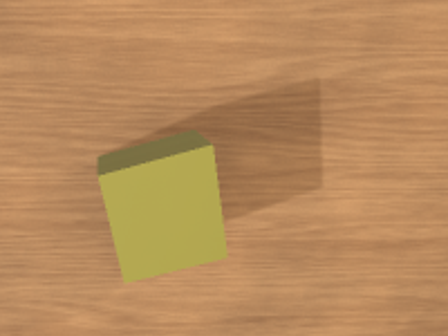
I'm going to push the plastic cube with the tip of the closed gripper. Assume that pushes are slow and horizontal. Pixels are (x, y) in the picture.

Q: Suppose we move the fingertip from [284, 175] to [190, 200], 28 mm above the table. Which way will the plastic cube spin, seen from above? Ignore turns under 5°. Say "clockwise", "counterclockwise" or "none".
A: none
